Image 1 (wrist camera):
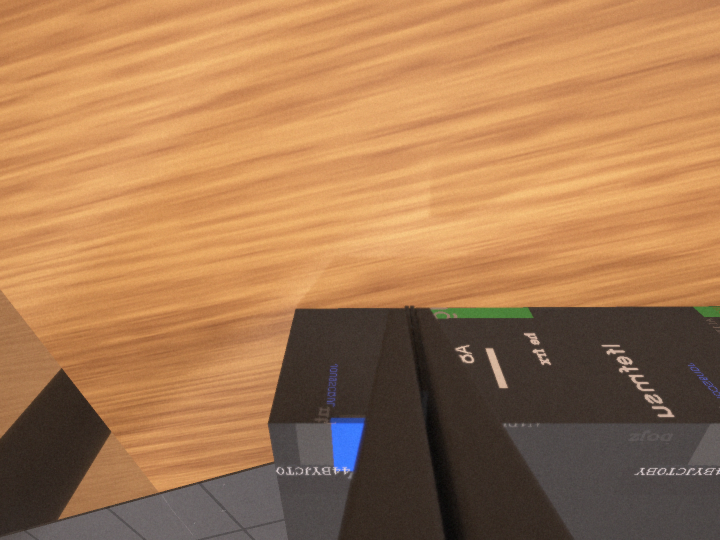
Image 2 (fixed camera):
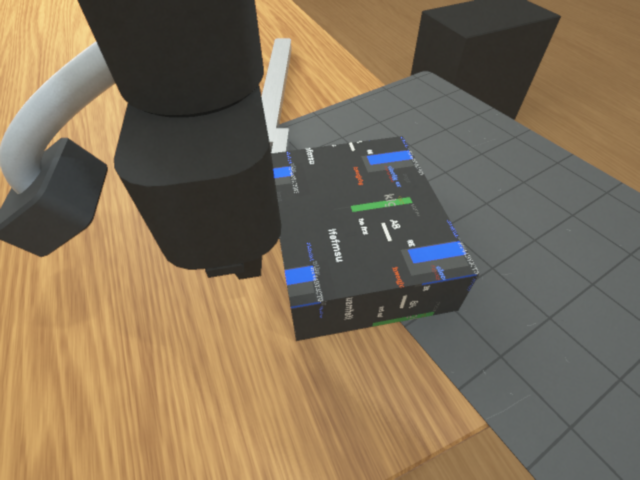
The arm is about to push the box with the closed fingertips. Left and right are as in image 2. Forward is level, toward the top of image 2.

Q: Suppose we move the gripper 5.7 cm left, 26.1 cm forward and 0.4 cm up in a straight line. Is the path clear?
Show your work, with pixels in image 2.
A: Path of the gripper's tip: (249, 273) to (226, 82)
Height above the table: 4.5 cm to 4.9 cm
Nothing is in the way.
Answer: Yes
